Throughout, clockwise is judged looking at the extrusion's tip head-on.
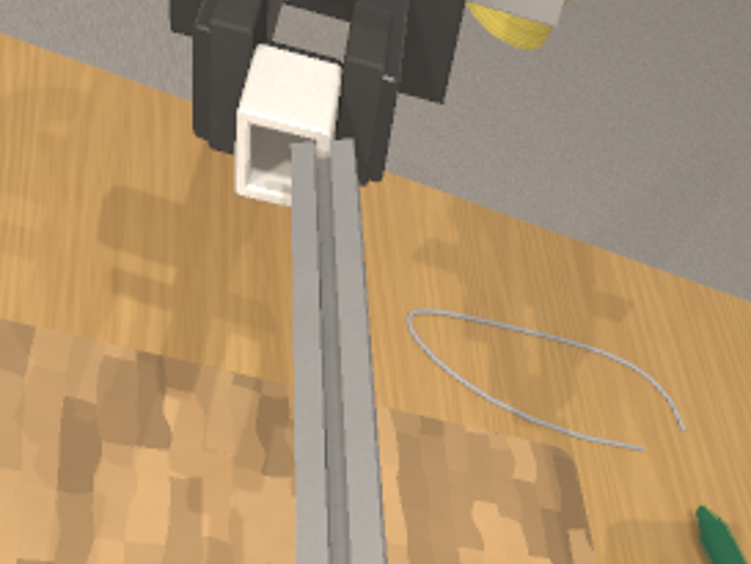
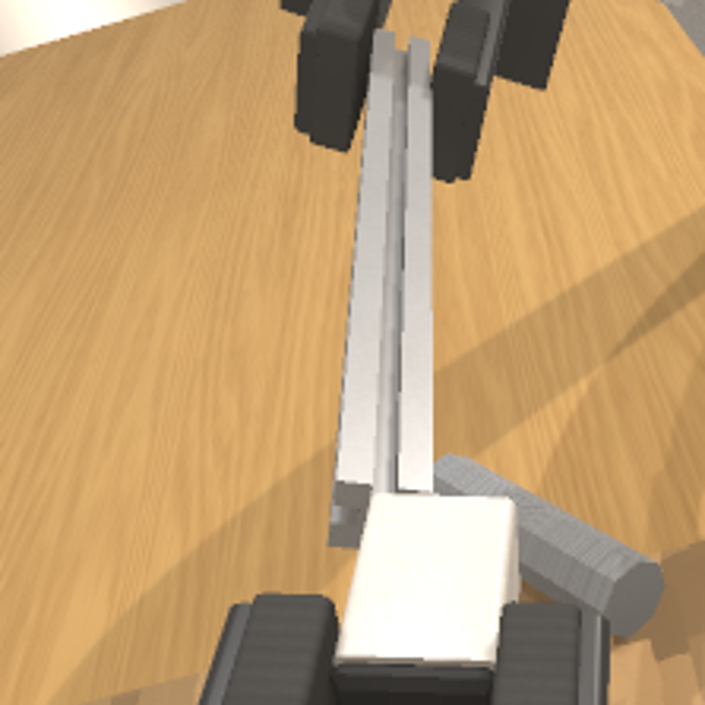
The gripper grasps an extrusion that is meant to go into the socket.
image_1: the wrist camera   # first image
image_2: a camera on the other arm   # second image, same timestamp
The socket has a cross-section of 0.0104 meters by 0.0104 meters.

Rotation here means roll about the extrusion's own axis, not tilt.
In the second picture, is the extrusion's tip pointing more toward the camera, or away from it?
Toward

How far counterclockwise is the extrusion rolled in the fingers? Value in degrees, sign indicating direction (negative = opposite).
1
